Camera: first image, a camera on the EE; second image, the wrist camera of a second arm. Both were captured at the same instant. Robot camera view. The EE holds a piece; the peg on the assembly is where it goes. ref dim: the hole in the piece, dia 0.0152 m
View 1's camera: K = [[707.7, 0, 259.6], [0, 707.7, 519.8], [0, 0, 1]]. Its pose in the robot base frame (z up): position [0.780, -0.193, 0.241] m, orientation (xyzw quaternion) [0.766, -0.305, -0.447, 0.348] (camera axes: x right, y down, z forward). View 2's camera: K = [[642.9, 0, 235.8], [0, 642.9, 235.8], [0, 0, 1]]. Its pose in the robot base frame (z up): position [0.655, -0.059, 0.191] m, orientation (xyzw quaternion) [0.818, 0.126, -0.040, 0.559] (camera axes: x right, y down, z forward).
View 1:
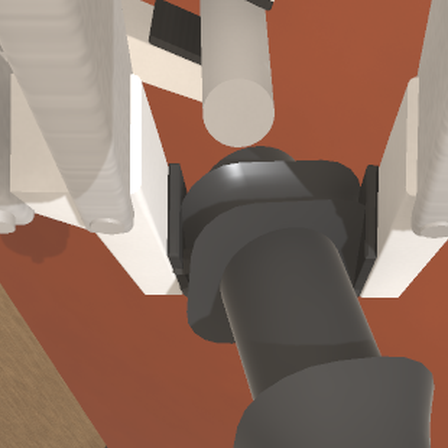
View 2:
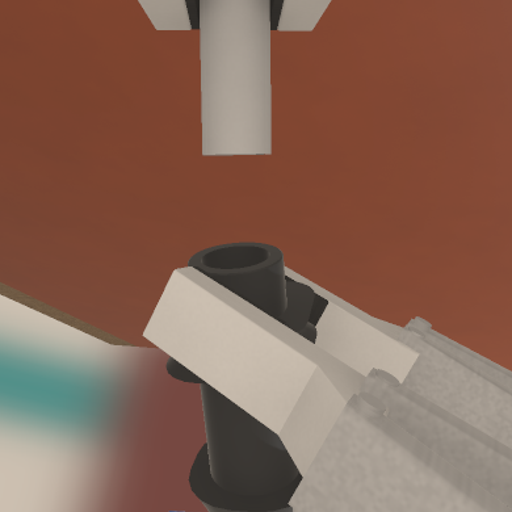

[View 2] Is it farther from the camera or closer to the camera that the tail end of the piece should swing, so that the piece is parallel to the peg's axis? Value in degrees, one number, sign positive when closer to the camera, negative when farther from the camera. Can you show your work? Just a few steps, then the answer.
Leading end at (235, 256)
50 mm back along its center line: (254, 451)
If it were straight, that would be at (238, 474)
The difference has a component of 18.1 px farther from the camera
At about 1.96 px/mm, that's 18.1 / 1.96 = 9.2 mm
Its tail end leans asin(9.2 / 50) = 11° that way, so its leading end points closer to the camera
So: 11
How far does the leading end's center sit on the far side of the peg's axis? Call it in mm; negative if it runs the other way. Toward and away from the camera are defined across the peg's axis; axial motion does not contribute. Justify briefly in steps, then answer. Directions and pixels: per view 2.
View 2: leading end at (235, 256), peg at (236, 154)
View 1: leading end at (250, 195), peg at (238, 114)
Let g be the gap along the axis, d the offset away from view 2's camera, and s the offset to the right in view 2
s ≈ -0.7 mm
In view 2 it looks 22.2 mm out along the axis: 1.0 g + 0.02 d = 22.2
In view 1 it looks 1.4 mm across the axis (right is positive): 0.92 d + 0.4 s = 1.4
Solving: g = 22.2 mm, d = 1.8 mm
So: 1.8
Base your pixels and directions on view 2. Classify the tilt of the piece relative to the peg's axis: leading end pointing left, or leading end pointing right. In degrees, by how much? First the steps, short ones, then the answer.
Leading end at (235, 256)
50 mm back along its center line: (254, 451)
If it were straight, that would be at (238, 474)
The difference has a component of 16.2 px right
At about 4.26 px/mm, that's 16.2 / 4.26 = 3.8 mm
Its tail end leans asin(3.8 / 50) = 4° that way, so its leading end points left
So: Left, 4°
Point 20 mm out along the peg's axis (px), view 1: (242, 182)
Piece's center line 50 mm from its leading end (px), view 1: (325, 404)
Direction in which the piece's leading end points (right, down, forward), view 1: [-0.25, -0.87, 0.42]
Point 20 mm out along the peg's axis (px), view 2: (238, 247)
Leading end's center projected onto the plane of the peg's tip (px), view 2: (233, 154)
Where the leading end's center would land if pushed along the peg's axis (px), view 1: (245, 120)
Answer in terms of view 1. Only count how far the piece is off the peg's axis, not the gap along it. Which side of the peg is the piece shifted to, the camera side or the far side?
The far side, 1.4 mm.
